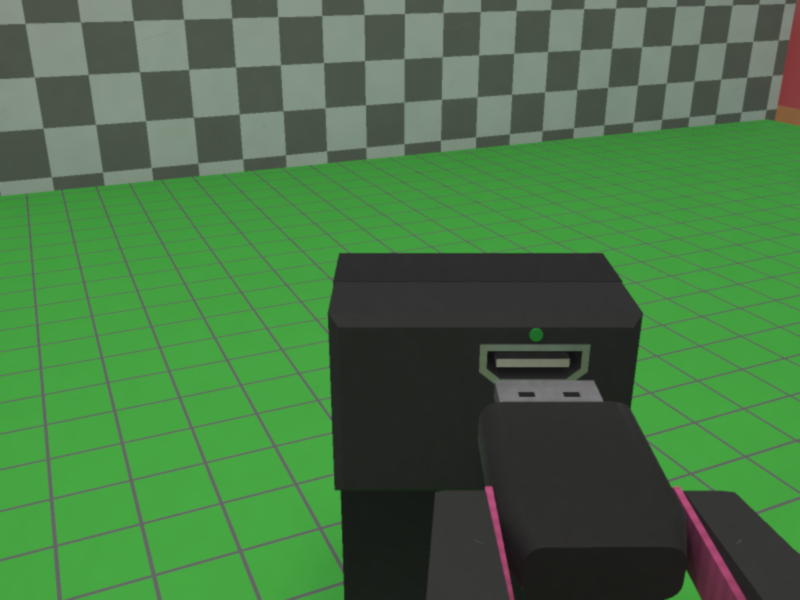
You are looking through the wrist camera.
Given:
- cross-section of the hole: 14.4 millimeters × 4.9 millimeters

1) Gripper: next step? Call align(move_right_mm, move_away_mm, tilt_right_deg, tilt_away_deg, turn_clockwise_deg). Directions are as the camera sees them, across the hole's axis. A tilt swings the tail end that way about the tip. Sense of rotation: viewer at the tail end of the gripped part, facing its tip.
align(0.0, -0.1, 0, 0, 0)
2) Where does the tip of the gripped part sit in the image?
[542, 393]
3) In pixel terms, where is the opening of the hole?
[533, 365]
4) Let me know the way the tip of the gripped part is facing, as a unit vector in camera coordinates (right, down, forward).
[0.00, -0.39, 0.92]
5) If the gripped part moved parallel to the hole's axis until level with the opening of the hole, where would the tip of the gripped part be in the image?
[533, 366]
